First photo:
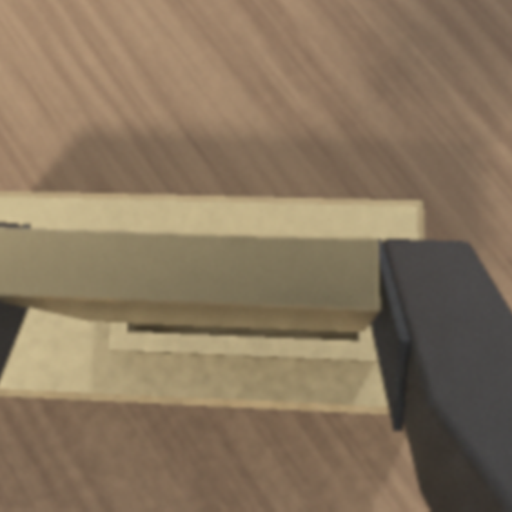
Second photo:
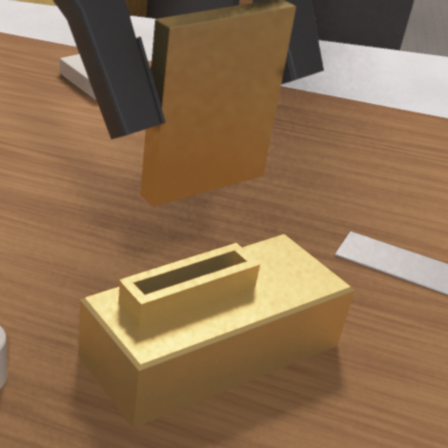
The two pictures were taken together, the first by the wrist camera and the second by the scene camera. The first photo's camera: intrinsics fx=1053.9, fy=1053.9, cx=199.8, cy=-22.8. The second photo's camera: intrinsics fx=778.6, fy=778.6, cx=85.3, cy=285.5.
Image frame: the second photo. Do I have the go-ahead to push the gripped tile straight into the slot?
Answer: Yes. It's lined up and straight, so slide it straight in.
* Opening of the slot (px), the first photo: [241, 314]
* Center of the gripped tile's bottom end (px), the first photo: [225, 301]
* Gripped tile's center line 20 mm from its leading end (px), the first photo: [207, 289]
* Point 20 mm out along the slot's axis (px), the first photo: [230, 305]
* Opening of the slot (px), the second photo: [191, 271]
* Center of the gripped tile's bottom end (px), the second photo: [203, 185]
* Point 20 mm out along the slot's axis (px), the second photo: [199, 212]
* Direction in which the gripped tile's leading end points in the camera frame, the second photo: [-0.03, 0.79, 0.62]
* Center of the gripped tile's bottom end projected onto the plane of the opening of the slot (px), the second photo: [190, 271]
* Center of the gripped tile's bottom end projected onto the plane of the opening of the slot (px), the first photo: [242, 315]
